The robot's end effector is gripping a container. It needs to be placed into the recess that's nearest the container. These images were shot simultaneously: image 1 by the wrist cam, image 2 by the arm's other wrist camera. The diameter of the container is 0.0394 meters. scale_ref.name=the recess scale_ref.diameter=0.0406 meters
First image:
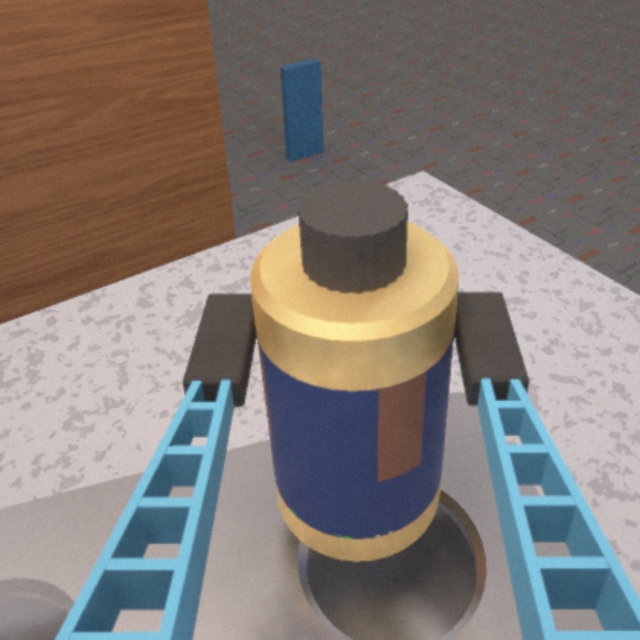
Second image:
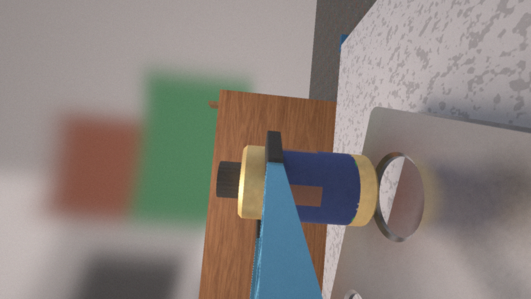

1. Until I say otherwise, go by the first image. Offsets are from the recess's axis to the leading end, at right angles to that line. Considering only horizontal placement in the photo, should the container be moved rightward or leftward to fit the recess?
It should be moved rightward.
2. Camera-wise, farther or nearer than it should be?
Farther
